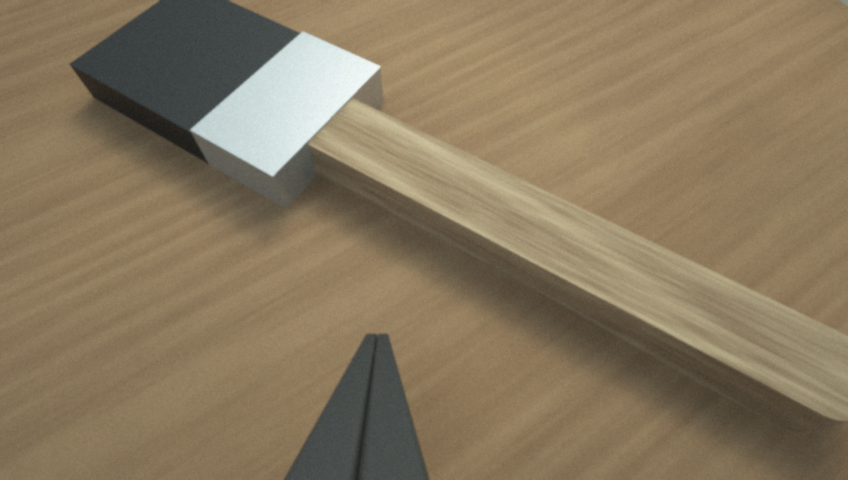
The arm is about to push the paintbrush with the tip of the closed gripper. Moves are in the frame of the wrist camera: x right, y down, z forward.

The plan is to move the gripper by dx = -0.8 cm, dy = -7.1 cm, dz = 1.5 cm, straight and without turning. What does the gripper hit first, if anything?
Nothing

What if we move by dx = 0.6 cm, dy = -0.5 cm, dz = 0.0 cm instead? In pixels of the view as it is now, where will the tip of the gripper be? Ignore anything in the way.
(408, 323)

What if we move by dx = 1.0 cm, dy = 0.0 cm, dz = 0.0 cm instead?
(430, 349)
